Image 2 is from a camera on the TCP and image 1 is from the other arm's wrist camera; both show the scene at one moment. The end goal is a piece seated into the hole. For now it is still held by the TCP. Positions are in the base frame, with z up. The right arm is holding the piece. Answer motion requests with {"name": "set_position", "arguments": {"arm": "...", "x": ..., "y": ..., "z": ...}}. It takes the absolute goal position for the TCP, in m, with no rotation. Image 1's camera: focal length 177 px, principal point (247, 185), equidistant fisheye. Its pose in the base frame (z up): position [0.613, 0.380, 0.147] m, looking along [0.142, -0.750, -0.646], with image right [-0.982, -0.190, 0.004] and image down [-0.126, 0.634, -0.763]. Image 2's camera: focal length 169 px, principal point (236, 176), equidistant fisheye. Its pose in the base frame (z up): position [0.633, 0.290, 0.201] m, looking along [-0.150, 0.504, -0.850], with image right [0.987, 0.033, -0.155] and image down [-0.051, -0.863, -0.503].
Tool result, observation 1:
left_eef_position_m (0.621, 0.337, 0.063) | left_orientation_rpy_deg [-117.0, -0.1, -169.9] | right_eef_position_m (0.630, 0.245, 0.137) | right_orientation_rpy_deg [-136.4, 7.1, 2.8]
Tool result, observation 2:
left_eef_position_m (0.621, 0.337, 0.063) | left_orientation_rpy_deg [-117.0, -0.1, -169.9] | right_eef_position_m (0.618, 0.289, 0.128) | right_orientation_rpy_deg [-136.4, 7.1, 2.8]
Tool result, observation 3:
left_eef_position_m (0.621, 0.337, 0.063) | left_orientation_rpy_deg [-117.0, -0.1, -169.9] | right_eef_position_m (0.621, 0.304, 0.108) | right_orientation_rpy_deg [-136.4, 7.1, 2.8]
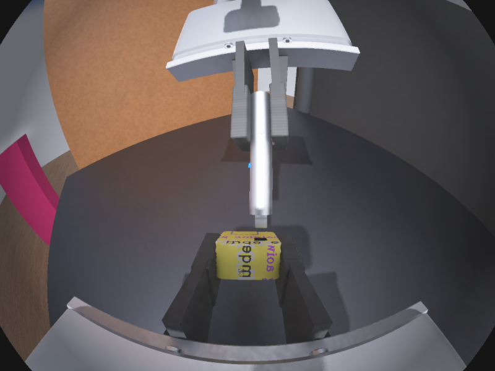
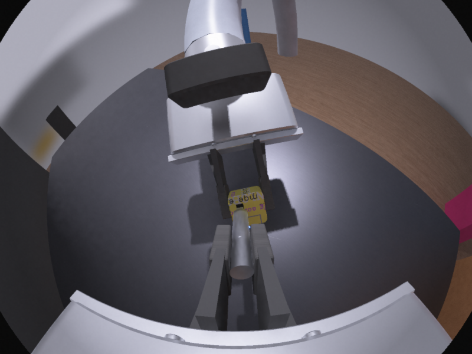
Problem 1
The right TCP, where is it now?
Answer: (0.621, 0.304, 0.108)
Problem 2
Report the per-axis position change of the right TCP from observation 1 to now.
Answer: (-0.009, 0.059, -0.029)
